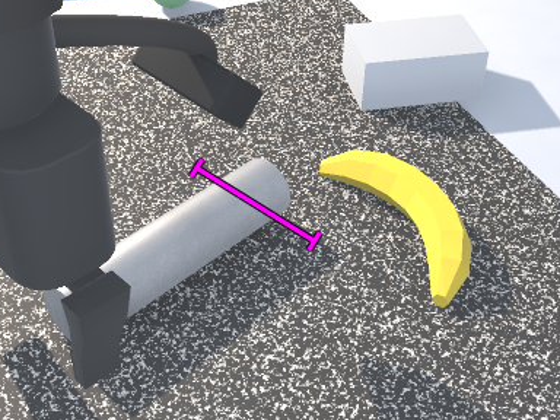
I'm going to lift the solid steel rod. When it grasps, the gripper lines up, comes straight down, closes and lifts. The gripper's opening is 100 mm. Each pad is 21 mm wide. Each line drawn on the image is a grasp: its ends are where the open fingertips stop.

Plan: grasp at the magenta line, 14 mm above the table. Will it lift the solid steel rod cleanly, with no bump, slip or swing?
No.
